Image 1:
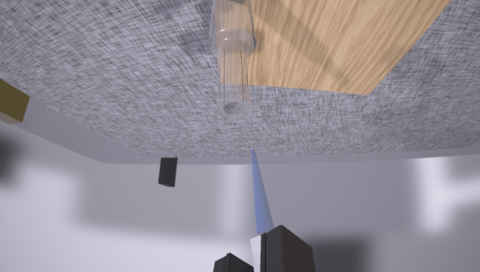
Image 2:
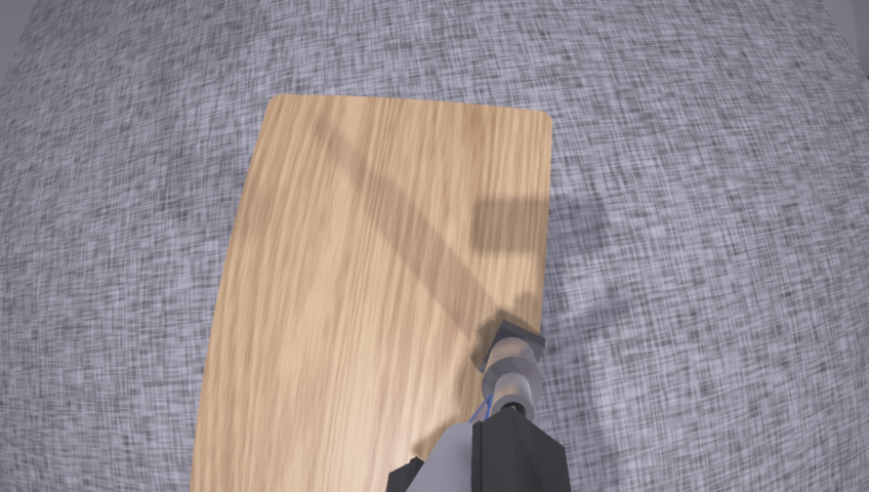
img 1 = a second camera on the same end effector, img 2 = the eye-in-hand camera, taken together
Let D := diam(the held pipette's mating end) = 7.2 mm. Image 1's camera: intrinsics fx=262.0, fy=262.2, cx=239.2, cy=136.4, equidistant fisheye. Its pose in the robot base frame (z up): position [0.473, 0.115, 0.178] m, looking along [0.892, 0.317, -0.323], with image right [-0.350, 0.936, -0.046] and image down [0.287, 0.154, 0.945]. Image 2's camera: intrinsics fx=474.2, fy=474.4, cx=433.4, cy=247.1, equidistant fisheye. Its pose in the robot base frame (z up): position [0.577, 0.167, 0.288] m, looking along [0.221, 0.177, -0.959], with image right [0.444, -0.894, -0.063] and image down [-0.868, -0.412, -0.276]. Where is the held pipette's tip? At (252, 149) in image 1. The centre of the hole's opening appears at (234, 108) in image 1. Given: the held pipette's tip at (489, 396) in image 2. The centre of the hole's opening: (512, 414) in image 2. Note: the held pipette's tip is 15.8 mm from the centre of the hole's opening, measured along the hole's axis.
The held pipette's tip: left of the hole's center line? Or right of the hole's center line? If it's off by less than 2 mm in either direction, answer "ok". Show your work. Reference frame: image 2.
Tip at (489, 396), hole at (512, 414)
Gap along the axis ≈ 15.8 mm
Pushed straight in, it lands at (491, 385)
Its miss has a component of 21.3 px left
Scale that way ≈ 3.03 px/mm
Offset = 21.3 / 3.03 = 7.0 mm
Final answer: Left
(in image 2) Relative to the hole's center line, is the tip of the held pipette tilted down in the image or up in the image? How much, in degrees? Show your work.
Tip at (489, 396)
50 mm back along its center line: (457, 468)
If it were straight, that would be at (478, 454)
The difference has a component of 15.3 px down in the image
At about 4.63 px/mm, that's 15.3 / 4.63 = 3.3 mm
Its rear end leans asin(3.3 / 50) = 4° that way, so its tip points up in the image
Final answer: Up, 4°
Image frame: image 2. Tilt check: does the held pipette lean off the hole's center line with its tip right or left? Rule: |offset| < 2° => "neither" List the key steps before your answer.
Tip at (489, 396)
50 mm back along its center line: (457, 468)
If it were straight, that would be at (478, 454)
The difference has a component of 20.7 px left
At about 5.11 px/mm, that's 20.7 / 5.11 = 4.1 mm
Its rear end leans asin(4.1 / 50) = 5° that way, so its tip points right
Final answer: Right
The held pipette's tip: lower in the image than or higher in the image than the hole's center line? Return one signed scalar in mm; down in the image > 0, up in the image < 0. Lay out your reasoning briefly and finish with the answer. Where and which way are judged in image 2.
Tip at (489, 396), hole at (512, 414)
Gap along the axis ≈ 15.8 mm
Pushed straight in, it lands at (491, 385)
Its miss has a component of 29.2 px up in the image
Scale that way ≈ 2.91 px/mm
Offset = 29.2 / 2.91 = 10.0 mm
Final answer: -10.0
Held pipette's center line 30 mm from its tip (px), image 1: (262, 214)
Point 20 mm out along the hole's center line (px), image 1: (235, 148)
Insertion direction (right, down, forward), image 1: [-0.03, -0.86, 0.51]
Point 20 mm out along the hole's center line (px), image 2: (512, 433)
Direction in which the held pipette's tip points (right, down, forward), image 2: [0.24, 0.01, 0.97]
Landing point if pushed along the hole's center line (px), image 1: (250, 120)
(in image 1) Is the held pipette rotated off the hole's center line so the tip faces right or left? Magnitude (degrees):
Left, 4°
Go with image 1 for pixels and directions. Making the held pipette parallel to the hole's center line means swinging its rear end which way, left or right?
Left
